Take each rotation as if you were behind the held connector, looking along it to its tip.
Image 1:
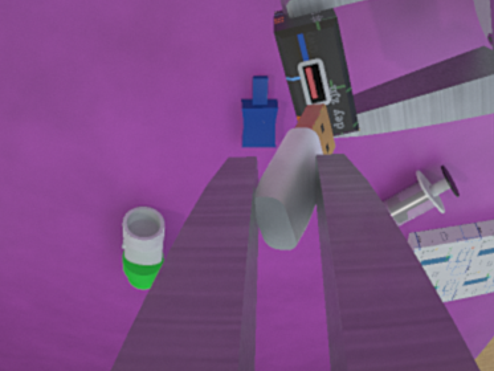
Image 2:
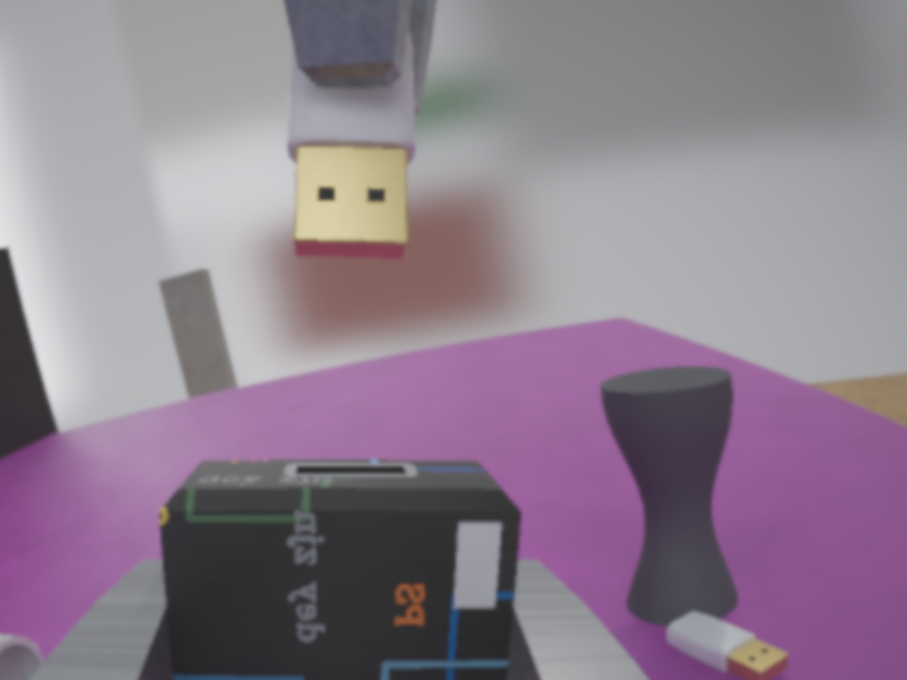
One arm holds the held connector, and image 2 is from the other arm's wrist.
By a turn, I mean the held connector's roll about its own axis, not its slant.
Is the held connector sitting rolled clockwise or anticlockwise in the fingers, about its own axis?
anticlockwise
